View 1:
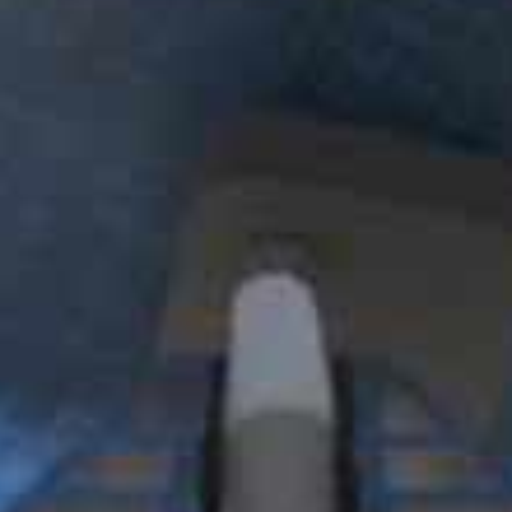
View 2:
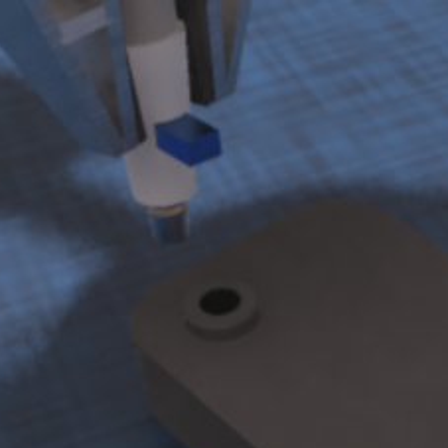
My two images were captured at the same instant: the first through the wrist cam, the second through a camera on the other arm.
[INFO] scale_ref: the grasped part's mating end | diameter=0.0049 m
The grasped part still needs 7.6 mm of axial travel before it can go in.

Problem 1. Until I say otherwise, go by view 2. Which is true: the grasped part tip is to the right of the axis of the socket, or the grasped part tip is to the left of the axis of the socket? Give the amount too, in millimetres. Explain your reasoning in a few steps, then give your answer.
Leading end at (171, 235), socket at (220, 301)
Gap along the axis ≈ 7.6 mm
Pushed straight in, it lands at (181, 281)
Its miss has a component of 34.4 px to the left
Scale that way ≈ 7.48 px/mm
Offset = 34.4 / 7.48 = 4.6 mm
Answer: Left, 4.6 mm
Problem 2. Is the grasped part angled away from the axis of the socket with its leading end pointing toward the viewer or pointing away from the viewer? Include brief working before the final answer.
If it were straight, the grasped part would be seen about 55° from end-on
It's seen about 62° from end-on
Its back end leans 62 - 55 = 7° away from the viewer, so its leading end points toward the viewer
Answer: Toward
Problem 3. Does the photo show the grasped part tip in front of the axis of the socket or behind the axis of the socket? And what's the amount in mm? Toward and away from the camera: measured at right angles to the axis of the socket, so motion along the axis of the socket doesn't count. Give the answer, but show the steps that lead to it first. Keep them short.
View 2: leading end at (171, 235), socket at (220, 301)
View 1: leading end at (272, 270), socket at (276, 276)
Let g be the gap along the axis, d the offset away from view 2's camera, and s the offset to the right in view 2
s ≈ -4.6 mm
In view 2 it looks 9.4 mm out along the axis: 0.78 g + 0.62 d + 0.01 s = 9.4
In view 1 it looks -0.6 mm out along the axis: 0.65 g - 0.63 d + 0.43 s = -0.6
Solving: g = 7.6 mm, d = 5.7 mm
Answer: Behind, 5.7 mm
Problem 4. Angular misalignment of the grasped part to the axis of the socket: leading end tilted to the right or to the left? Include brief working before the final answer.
Leading end at (171, 235)
20 mm back along its center line: (148, 86)
If it were straight, that would be at (142, 97)
The difference has a component of 7.3 px to the right
At about 8.39 px/mm, that's 7.3 / 8.39 = 0.9 mm
Its back end leans asin(0.9 / 20) = 3° that way, so its leading end points to the left
Answer: Left
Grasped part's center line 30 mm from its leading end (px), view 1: (281, 468)
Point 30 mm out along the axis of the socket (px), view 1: (250, 475)
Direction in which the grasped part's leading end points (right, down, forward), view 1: [-0.03, -0.56, 0.83]
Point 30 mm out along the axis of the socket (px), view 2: (182, 97)
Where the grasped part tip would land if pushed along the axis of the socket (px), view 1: (278, 227)
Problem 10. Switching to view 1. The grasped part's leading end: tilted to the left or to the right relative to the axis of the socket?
Left
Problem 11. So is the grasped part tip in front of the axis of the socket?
Yes
